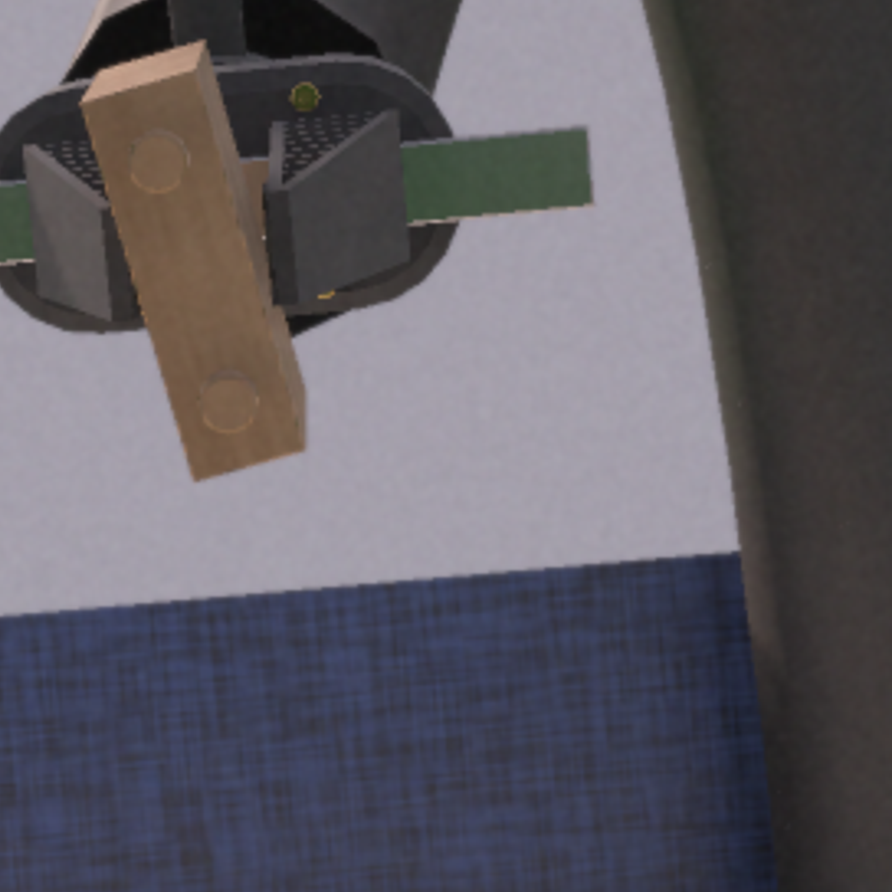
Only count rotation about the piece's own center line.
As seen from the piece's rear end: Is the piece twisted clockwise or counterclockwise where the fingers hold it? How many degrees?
clockwise, 11°
